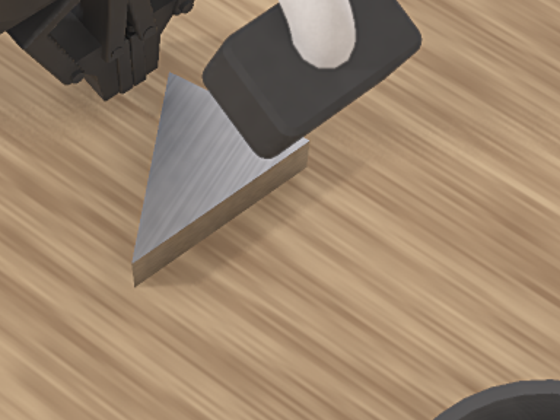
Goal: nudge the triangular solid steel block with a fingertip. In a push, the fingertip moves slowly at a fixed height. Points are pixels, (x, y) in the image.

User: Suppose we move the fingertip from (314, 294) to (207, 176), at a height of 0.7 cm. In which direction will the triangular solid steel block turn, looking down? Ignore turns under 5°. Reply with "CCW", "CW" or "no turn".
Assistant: no turn
